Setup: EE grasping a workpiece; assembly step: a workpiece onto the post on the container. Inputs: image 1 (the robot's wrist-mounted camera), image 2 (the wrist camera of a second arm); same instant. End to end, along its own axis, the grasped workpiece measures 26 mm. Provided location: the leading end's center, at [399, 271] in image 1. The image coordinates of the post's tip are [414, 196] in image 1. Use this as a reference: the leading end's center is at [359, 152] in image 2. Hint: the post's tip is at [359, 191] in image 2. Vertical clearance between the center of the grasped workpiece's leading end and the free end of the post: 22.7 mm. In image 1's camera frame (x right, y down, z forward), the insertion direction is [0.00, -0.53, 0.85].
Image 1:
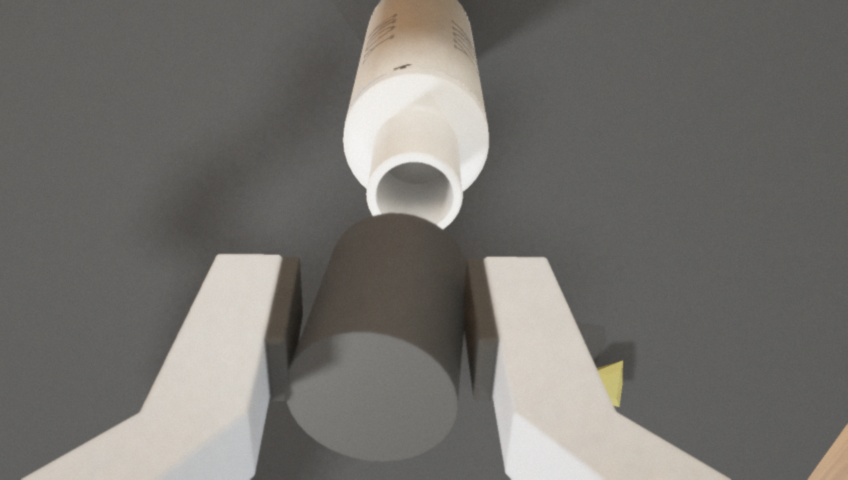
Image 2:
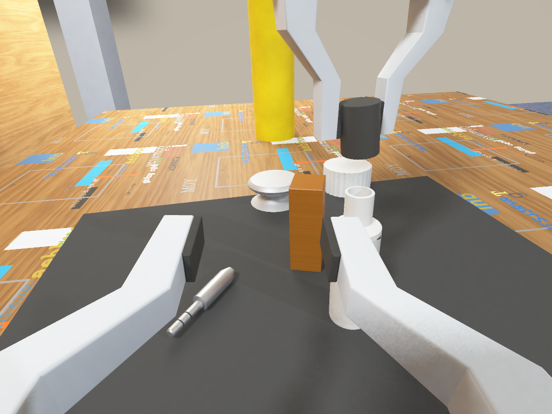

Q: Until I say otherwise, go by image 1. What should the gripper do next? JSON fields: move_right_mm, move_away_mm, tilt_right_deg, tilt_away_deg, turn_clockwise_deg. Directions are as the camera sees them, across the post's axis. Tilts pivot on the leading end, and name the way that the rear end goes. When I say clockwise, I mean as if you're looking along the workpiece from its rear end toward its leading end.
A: {"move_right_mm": 1.9, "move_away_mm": 0.1, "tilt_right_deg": 5, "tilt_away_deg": 0, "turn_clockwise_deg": 0}
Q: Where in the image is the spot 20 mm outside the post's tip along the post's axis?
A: [412, 262]
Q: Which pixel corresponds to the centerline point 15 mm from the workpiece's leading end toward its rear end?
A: [384, 338]
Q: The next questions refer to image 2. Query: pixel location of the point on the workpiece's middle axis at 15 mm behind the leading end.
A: [359, 124]
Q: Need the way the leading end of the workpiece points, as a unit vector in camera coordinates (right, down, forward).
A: [0.12, 0.87, 0.49]
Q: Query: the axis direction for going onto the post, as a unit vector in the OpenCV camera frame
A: [0.03, 0.89, 0.46]
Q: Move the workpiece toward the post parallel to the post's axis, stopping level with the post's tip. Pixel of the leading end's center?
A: [356, 192]
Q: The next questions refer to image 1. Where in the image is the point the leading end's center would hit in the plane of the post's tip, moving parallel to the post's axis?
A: [403, 195]
